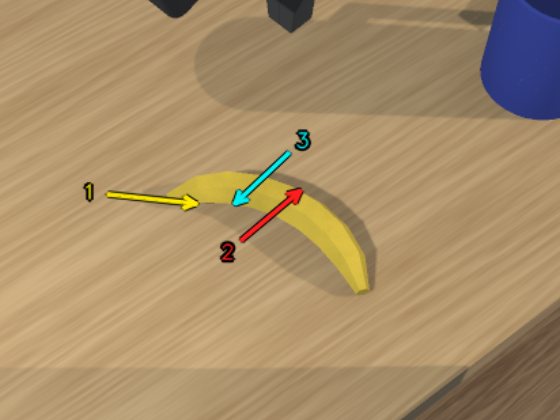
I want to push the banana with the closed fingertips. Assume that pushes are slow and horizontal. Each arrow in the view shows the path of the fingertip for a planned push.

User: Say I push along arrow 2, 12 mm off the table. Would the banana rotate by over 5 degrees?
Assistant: Yes
